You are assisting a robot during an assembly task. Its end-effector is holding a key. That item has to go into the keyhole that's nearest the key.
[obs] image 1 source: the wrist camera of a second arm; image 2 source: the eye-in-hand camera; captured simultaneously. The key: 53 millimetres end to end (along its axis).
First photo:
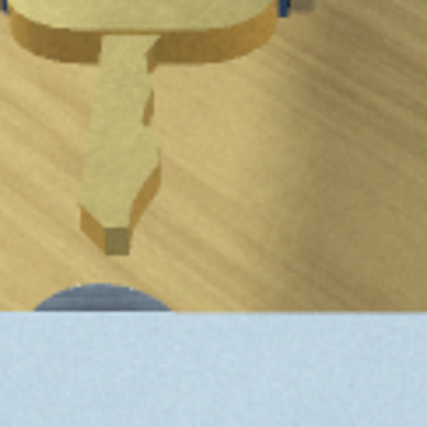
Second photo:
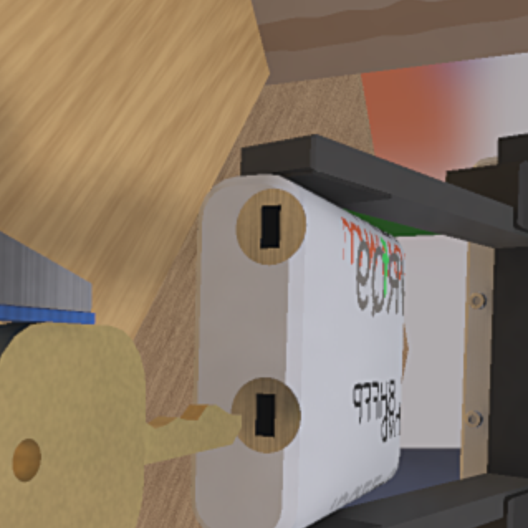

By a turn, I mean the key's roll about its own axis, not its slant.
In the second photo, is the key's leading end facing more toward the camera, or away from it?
away
